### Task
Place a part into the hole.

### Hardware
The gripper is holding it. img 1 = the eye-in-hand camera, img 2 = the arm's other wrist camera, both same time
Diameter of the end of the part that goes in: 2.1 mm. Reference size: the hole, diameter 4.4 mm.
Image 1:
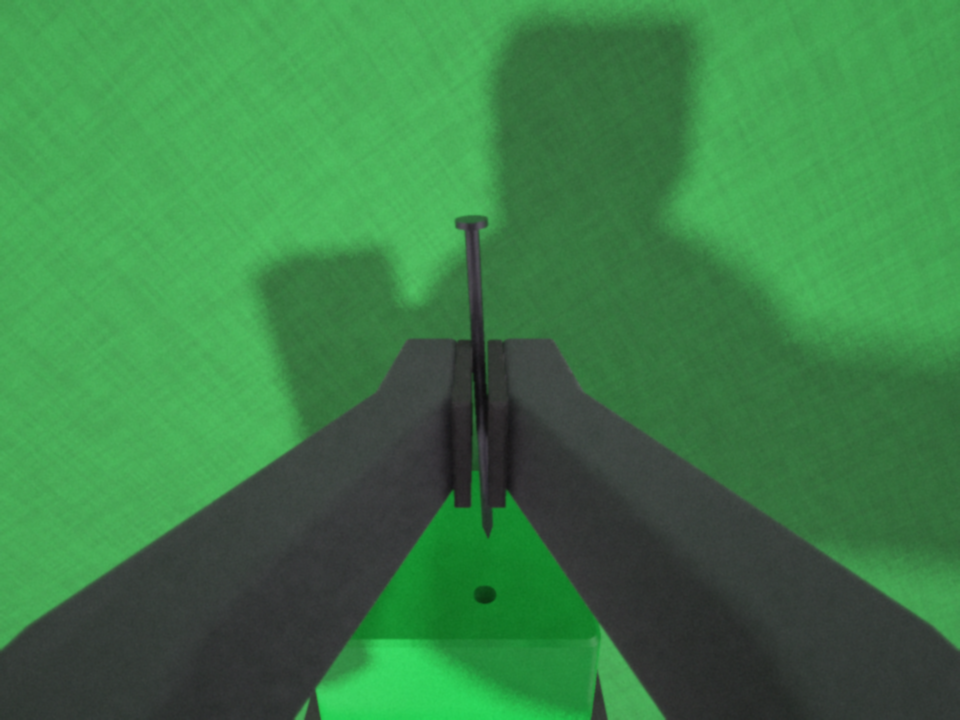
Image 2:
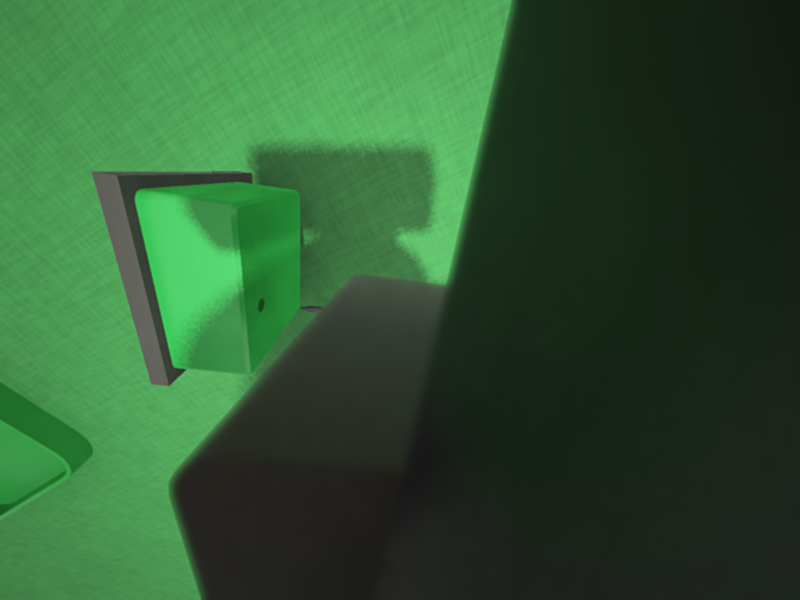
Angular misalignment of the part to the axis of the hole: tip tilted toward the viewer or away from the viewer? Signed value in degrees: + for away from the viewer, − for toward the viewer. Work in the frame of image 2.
3.4

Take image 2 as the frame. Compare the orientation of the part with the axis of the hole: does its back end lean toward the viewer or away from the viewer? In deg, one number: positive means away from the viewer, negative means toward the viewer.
-3.4

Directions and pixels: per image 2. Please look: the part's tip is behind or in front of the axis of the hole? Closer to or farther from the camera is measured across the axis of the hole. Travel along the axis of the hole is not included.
behind

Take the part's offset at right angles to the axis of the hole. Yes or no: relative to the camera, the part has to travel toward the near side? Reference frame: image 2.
Yes
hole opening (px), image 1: (484, 594)
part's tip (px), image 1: (488, 538)
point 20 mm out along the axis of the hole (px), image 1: (485, 509)
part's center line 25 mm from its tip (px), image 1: (482, 423)
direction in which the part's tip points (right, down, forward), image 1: [0.05, 0.89, 0.46]
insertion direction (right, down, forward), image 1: [0.00, 0.91, 0.42]
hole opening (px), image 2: (261, 305)
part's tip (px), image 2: (300, 307)
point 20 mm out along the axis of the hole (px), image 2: (326, 313)
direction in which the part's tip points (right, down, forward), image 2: [-0.99, -0.10, 0.00]
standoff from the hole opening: 11.2 mm
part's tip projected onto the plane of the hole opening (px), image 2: (264, 303)
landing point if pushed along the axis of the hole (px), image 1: (487, 583)

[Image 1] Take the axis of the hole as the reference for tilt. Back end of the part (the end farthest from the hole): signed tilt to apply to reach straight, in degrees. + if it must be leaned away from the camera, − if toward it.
2.5°

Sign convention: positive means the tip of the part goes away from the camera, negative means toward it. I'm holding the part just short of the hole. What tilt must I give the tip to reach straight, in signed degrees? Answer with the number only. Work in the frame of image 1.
-2.5

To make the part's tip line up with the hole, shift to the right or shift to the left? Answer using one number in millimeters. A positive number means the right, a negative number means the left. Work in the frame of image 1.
-0.6

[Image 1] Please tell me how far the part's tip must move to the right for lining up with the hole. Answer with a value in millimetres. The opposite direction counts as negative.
-0.6
